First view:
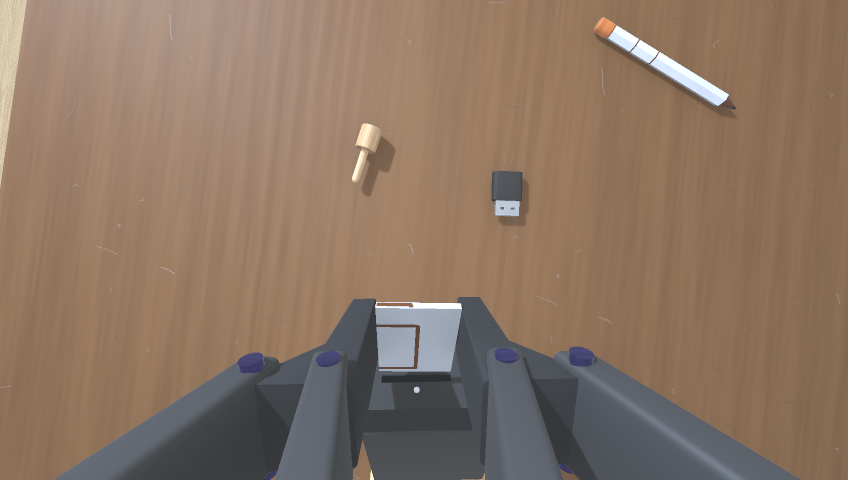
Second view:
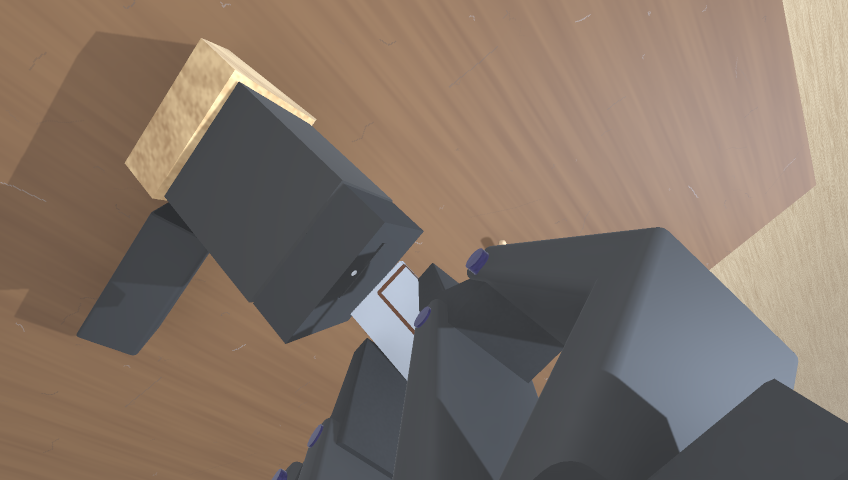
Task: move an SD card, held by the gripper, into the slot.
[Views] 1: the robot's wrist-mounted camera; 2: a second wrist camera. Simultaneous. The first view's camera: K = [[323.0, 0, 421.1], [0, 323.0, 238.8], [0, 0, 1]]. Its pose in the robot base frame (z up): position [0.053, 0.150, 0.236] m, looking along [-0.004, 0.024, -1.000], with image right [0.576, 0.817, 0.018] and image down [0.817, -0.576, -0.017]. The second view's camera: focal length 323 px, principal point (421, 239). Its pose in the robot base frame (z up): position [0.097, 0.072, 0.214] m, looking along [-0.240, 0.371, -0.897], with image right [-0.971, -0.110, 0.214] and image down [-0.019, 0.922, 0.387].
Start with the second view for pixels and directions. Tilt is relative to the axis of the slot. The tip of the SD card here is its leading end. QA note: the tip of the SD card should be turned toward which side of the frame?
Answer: Left
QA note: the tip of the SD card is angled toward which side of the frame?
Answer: Right
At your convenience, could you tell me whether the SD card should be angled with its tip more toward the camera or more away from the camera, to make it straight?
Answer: Away
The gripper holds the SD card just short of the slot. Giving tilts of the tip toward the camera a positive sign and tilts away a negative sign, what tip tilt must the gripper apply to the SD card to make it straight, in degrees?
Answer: -2°
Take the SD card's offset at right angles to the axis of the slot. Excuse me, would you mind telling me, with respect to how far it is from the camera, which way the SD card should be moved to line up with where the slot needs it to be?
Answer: Farther from the camera
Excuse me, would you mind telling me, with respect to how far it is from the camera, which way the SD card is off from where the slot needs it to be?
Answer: Too near the camera
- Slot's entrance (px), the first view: (416, 377)
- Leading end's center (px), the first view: (415, 368)
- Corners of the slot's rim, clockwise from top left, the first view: (382, 375), (450, 373), (451, 380), (381, 382)
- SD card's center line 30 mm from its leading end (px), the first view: (418, 309)
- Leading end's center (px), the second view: (375, 287)
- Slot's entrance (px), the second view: (360, 271)
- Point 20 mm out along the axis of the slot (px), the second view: (403, 316)
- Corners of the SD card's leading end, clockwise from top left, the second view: (399, 260), (402, 260), (353, 312), (350, 313)
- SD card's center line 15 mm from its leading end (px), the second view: (407, 323)
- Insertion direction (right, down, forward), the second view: [-0.71, -0.66, 0.26]
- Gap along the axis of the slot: 7.5 mm
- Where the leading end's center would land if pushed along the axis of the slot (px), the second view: (360, 271)
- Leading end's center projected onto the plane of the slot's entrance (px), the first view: (415, 380)
